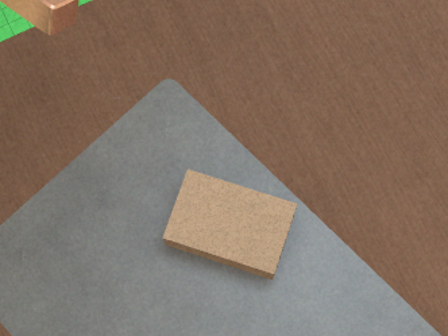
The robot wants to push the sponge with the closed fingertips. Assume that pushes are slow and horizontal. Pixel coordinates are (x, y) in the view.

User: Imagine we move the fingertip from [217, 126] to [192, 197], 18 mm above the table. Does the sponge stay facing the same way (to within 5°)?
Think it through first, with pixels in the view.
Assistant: In the view, it goes mostly down.
The center of mass is at [230, 224].
The push's line passes left of the center of mass.
Pushing down, left of the center of mass, turns it counterclockwise.
Answer: No
